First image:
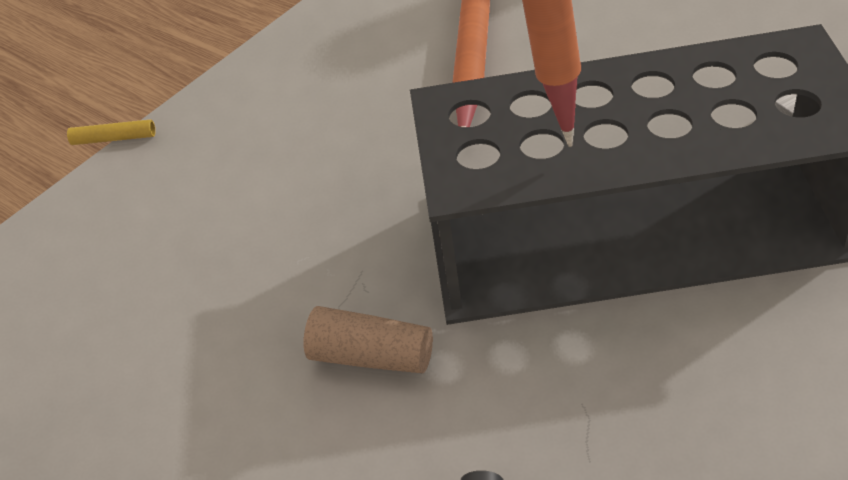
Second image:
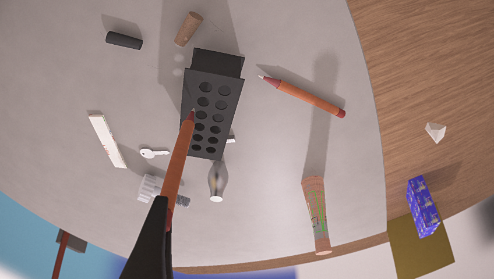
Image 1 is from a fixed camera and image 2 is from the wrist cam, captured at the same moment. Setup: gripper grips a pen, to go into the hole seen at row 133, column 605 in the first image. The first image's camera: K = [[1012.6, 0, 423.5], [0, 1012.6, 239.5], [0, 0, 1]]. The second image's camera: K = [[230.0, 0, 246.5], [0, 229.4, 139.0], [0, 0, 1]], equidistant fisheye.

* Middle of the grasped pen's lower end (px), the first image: (570, 145)
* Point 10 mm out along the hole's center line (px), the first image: (606, 103)
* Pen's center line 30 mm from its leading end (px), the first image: (555, 50)
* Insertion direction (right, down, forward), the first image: [0.12, 0.68, 0.72]
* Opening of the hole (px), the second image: (201, 115)
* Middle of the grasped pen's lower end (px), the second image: (193, 108)
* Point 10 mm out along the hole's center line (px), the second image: (199, 122)
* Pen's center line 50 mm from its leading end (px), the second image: (182, 145)
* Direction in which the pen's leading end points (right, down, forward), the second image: [0.00, -0.66, 0.75]
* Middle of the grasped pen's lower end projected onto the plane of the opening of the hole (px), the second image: (194, 105)
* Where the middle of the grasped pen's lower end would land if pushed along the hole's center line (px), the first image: (570, 159)

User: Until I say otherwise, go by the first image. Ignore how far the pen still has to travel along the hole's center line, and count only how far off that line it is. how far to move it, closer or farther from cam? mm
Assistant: farther, 10 mm

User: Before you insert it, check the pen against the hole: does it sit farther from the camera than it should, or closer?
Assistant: Closer

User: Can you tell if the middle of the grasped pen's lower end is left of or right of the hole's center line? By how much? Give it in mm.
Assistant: Left, 9 mm

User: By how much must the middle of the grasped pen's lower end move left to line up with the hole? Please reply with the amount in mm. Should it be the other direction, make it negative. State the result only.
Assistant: -9

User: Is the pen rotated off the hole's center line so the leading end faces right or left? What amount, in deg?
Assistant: Right, 5.8°

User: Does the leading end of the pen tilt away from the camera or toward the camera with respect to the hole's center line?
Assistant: Away

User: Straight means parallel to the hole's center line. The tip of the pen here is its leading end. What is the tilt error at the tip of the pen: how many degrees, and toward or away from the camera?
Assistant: 2.6° away from the camera

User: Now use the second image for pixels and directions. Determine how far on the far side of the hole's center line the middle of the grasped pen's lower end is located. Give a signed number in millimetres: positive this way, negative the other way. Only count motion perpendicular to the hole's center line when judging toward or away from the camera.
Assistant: -10

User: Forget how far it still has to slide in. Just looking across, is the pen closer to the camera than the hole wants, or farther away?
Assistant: closer

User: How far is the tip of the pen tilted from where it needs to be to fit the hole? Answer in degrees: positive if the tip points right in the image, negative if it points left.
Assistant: +1.8°

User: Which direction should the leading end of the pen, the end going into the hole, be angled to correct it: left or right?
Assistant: left
